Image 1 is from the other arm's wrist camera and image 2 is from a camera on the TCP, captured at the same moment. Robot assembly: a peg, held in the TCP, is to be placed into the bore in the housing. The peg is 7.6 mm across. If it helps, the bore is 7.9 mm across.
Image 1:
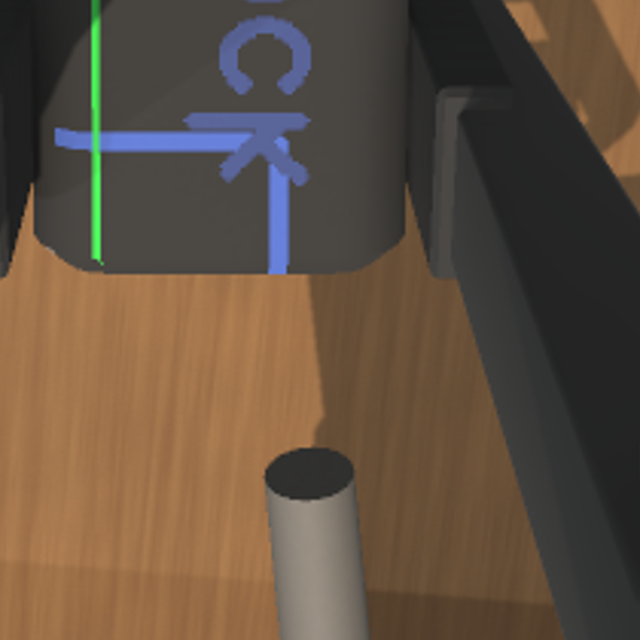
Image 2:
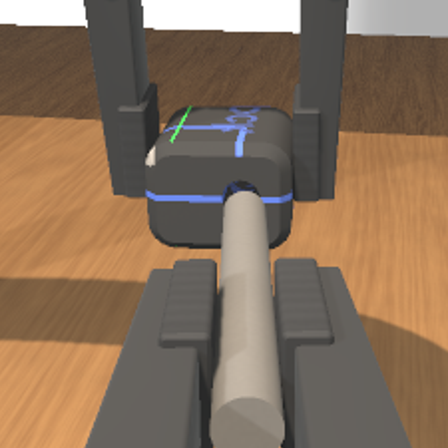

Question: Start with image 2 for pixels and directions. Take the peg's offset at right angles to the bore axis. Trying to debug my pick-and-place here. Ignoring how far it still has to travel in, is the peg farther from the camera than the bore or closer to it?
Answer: Closer
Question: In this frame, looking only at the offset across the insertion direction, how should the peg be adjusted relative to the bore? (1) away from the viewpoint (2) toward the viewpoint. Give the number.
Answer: 1
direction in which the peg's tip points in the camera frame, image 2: [-0.02, -0.23, 0.97]
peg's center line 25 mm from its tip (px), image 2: [245, 264]
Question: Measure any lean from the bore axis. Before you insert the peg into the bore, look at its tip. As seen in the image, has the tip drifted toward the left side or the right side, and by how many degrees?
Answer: The left side, 4 degrees
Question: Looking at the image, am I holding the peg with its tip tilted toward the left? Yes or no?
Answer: Yes
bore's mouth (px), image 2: [240, 198]
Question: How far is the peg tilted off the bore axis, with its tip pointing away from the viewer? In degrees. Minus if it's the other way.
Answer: 6
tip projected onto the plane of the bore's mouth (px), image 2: [253, 172]
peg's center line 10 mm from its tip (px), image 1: [320, 589]
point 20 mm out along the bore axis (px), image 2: [230, 240]
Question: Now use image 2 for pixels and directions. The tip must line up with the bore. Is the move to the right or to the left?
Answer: left
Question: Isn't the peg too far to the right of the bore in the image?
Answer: Yes
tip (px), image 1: [309, 473]
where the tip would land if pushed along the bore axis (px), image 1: [310, 252]
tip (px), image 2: [244, 211]
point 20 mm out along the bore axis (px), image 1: [274, 436]
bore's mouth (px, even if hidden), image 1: [275, 220]
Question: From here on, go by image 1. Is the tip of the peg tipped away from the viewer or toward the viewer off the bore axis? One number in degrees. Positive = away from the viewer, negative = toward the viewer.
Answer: 4
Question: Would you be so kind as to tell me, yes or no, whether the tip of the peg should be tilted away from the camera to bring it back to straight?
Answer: No
